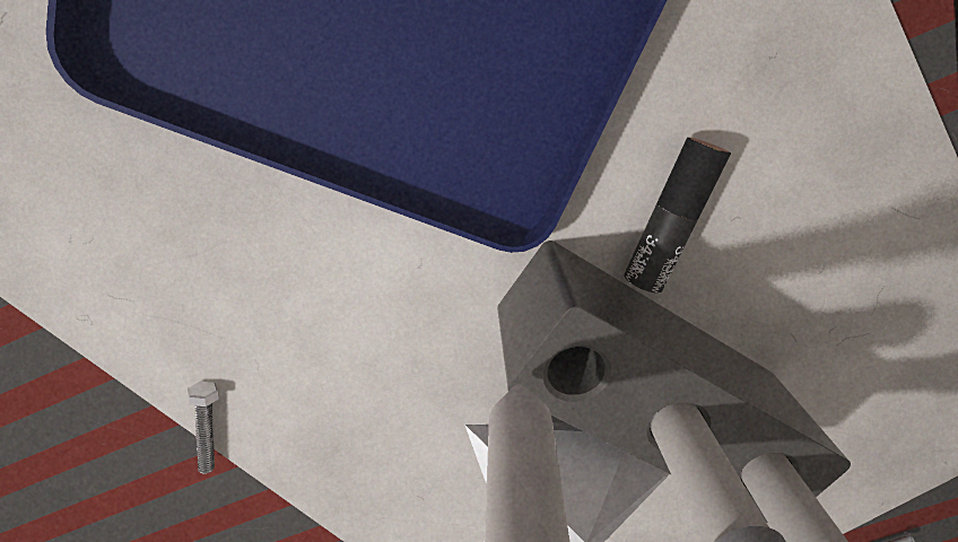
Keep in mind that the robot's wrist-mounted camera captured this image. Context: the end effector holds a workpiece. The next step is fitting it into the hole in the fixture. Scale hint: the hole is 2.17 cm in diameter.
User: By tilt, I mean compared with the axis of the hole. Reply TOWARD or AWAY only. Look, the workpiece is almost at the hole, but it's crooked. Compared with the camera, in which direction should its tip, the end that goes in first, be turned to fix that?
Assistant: TOWARD
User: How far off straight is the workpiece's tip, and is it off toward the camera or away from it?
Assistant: 6°, away from the camera
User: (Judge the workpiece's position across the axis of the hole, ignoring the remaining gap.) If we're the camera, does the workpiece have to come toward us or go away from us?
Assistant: away from us
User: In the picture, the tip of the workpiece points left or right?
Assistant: right
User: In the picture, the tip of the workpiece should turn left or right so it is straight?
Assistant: left
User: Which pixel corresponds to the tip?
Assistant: [518, 390]
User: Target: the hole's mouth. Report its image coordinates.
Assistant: [577, 374]
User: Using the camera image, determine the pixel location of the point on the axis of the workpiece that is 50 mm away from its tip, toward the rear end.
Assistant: [524, 491]
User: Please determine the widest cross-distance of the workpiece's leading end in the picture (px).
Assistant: 14 px
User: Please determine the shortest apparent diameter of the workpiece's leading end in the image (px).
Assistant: 12 px
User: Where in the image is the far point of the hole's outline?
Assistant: [582, 397]
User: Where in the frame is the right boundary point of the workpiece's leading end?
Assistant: [525, 389]
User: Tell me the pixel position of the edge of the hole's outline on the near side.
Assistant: [572, 350]
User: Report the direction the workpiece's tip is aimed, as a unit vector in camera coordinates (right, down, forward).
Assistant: [0.03, -0.34, 0.94]
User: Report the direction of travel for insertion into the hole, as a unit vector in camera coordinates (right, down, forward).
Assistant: [-0.04, -0.43, 0.90]
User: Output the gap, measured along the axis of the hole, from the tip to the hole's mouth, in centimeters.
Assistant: 0.92 cm
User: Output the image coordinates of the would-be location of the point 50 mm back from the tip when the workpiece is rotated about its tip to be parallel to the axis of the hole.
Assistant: [537, 504]
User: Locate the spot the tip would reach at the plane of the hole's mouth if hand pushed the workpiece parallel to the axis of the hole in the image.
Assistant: [516, 375]
